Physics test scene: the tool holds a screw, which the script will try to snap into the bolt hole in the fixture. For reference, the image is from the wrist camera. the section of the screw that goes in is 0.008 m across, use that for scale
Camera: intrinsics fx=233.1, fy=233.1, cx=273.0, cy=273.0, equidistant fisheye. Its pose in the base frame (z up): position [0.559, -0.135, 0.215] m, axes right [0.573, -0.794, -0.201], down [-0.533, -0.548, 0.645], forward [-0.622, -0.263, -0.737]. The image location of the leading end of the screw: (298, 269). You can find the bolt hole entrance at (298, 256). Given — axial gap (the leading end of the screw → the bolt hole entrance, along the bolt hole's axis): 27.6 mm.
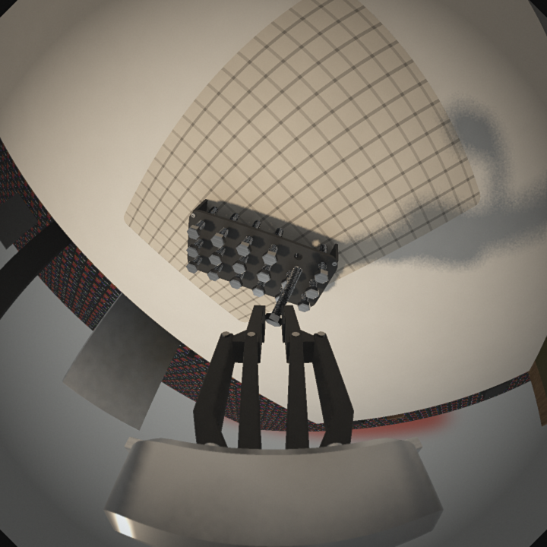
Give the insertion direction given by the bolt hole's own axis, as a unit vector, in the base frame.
[0.00, 0.00, -1.00]
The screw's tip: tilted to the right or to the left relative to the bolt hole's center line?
right
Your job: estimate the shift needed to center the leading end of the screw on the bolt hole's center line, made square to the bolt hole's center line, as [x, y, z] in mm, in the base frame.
[-7.6, -2.3, 0.0]
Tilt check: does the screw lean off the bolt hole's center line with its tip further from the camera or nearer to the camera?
nearer
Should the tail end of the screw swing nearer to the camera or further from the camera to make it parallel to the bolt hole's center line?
nearer
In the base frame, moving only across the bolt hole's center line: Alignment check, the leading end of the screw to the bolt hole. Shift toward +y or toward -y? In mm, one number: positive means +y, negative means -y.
-2.3
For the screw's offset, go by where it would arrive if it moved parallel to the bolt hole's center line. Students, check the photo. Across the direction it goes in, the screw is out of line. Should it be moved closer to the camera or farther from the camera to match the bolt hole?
Farther
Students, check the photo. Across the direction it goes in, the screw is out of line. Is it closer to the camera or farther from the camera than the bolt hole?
Closer
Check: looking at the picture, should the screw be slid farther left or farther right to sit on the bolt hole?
Farther left
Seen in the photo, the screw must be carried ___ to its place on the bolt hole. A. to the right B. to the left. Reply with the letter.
B
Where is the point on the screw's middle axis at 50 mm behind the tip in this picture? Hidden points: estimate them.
(273, 319)
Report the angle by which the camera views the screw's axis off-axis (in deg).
59°
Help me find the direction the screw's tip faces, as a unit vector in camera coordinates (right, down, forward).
[0.42, -0.78, 0.46]
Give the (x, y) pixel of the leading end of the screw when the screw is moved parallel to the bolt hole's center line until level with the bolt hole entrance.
(301, 250)
